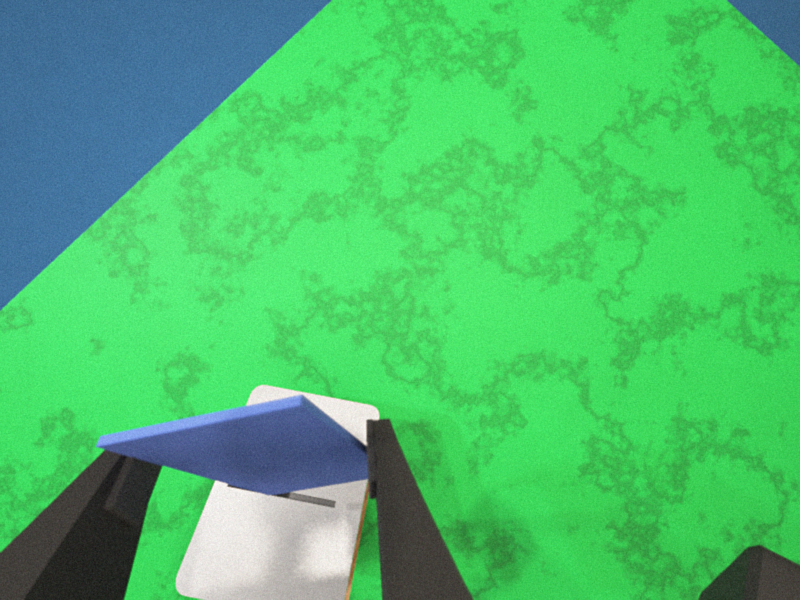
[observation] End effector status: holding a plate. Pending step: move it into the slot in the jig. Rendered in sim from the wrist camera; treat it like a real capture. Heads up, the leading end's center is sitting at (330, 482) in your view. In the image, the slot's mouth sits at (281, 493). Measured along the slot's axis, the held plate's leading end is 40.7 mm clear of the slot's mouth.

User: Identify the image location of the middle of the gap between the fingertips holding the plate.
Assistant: (264, 439)

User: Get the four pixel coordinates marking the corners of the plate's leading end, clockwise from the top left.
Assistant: (269, 488), (394, 467), (394, 475), (268, 495)

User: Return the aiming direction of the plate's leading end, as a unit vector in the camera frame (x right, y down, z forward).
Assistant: [0.26, 0.59, 0.76]

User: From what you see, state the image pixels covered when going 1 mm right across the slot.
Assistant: 2.1

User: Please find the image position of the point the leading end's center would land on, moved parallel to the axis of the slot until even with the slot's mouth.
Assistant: (337, 488)

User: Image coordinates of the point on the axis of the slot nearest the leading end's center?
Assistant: (259, 488)

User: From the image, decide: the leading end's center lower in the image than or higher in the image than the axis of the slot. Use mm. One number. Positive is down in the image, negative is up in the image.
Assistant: -2.5

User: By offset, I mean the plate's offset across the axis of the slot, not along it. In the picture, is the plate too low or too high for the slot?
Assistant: It's too high in the picture.

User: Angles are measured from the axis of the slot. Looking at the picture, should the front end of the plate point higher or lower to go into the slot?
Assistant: higher

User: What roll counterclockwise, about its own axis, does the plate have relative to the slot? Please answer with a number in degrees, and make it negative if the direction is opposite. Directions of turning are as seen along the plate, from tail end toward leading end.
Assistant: 15

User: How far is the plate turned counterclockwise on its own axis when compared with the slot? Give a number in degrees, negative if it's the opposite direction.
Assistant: 15

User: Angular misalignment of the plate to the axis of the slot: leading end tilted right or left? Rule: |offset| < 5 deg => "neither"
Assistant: right

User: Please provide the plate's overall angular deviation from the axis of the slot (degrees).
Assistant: 21 deg
